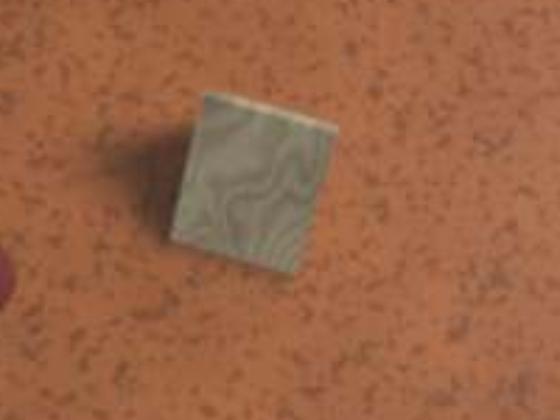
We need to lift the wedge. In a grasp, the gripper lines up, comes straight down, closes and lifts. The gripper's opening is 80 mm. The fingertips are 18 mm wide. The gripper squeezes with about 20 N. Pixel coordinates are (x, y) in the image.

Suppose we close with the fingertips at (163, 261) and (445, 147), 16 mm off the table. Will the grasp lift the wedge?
No
